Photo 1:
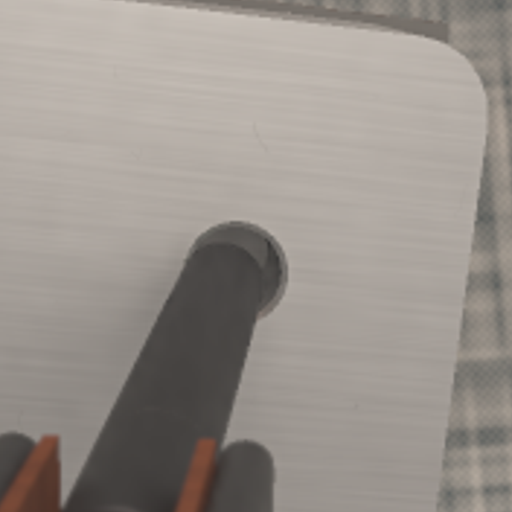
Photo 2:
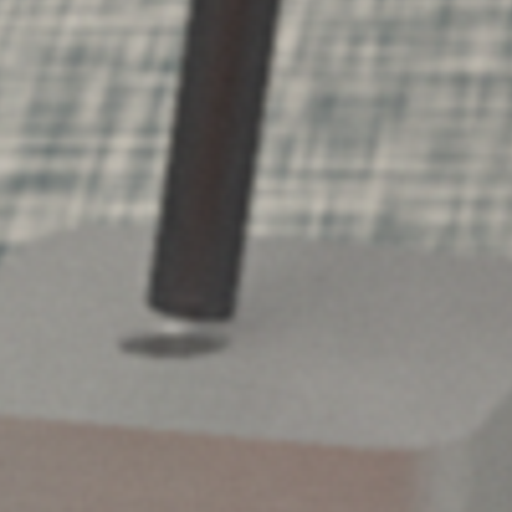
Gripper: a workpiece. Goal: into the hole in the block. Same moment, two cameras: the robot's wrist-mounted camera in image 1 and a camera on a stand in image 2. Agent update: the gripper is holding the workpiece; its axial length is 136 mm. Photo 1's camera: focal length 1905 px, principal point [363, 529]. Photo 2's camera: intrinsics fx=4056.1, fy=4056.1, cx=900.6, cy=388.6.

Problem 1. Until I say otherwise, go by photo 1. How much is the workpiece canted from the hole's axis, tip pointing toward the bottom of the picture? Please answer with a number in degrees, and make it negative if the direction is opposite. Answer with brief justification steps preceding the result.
Tip at [222, 284]
50 mm back along its center line: [194, 357]
If it were straight, that would be at [247, 346]
The difference has a component of 10.0 px toward the bottom of the picture
At about 7.41 px/mm, that's 10.0 / 7.41 = 1.3 mm
Its tail end leans asin(1.3 / 50) = 1° that way, so its tip points toward the top of the picture
=> -1
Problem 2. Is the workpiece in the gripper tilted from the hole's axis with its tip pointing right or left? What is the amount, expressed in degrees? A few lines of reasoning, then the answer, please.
Tip at [222, 284]
50 mm back along its center line: [194, 357]
If it were straight, that would be at [247, 346]
The difference has a component of 53.3 px left
At about 7.54 px/mm, that's 53.3 / 7.54 = 7.1 mm
Its tail end leans asin(7.1 / 50) = 8° that way, so its tip points right
=> 8° right
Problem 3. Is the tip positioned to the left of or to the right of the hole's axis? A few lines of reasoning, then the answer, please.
Tip at [222, 284], hole at [236, 273]
Gap along the axis ≈ 4.9 mm
Pushed straight in, it lands at [220, 279]
Its miss has a component of 16.0 px left
Scale that way ≈ 6.25 px/mm
Offset = 16.0 / 6.25 = 2.6 mm
=> left
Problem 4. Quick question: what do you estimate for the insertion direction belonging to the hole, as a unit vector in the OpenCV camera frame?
[-0.14, -0.29, 0.95]
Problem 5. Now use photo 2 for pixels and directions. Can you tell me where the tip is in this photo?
[190, 308]
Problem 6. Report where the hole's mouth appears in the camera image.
[172, 341]
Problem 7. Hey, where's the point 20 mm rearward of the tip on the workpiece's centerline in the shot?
[209, 178]
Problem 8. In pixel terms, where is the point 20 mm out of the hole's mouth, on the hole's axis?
[171, 209]
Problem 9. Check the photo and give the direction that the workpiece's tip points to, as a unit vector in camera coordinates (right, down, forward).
[-0.19, 0.94, 0.27]
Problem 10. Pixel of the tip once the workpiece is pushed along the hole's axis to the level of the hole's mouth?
[190, 340]
